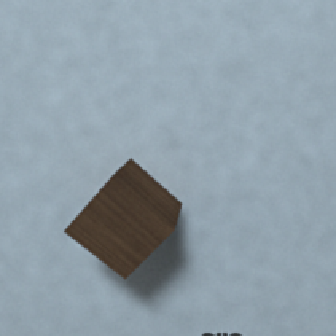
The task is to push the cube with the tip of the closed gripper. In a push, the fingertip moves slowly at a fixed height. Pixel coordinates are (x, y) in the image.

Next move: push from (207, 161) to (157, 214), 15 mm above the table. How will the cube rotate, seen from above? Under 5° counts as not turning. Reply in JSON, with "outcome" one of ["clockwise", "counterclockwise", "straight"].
{"outcome": "clockwise"}
